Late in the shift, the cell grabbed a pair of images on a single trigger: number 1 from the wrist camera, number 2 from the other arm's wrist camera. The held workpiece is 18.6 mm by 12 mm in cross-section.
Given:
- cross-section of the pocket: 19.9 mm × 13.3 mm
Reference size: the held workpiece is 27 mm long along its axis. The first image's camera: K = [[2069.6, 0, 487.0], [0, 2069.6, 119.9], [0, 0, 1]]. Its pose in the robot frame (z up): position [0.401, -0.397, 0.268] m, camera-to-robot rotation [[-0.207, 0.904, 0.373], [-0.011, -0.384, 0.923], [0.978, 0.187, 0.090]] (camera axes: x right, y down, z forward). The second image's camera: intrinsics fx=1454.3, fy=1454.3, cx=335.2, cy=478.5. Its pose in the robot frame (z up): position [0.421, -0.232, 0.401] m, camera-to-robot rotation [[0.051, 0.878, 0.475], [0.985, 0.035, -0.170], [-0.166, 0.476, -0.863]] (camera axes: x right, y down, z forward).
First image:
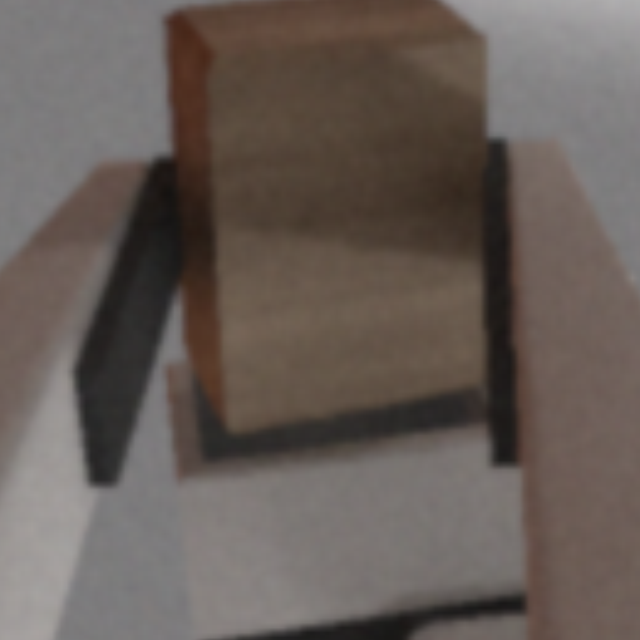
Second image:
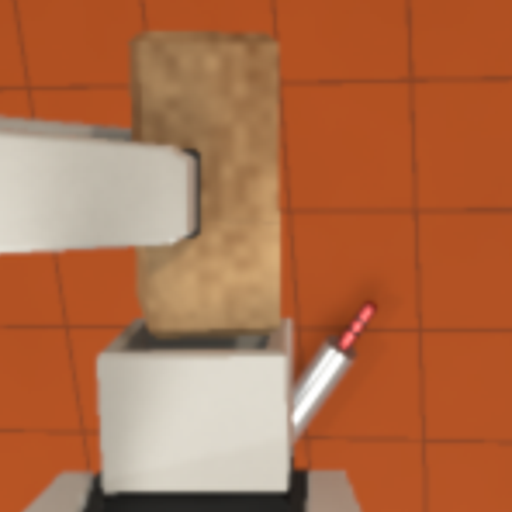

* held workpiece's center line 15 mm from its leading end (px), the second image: (201, 162)

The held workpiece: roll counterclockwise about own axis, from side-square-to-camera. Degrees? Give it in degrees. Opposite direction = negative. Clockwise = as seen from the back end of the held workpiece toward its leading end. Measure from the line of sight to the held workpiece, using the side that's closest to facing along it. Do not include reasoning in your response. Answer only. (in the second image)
5
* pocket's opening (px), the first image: (337, 394)
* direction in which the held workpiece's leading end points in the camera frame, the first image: [0.00, 0.93, 0.36]
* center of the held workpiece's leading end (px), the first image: (334, 377)
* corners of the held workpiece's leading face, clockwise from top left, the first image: (199, 365), (422, 326), (471, 388), (236, 433)
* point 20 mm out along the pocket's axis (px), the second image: (195, 121)

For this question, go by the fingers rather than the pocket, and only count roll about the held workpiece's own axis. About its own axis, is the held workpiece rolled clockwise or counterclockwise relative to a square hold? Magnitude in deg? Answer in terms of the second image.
21° counterclockwise
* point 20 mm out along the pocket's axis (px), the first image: (316, 133)

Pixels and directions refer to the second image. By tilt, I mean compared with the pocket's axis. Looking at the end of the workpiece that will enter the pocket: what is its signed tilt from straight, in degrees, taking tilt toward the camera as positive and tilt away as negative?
-3°

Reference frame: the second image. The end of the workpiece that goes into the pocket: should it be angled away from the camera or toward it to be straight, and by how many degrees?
Toward the camera, 3°
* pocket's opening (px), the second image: (202, 333)
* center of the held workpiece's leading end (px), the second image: (204, 320)
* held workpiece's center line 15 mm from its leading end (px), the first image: (327, 180)
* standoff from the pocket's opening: 1.3 mm

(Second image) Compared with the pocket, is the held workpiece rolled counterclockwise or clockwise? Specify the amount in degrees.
10° counterclockwise
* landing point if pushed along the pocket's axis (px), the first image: (335, 393)
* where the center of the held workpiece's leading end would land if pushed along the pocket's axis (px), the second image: (205, 333)

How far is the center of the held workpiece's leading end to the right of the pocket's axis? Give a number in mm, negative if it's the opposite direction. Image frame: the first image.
-0.2
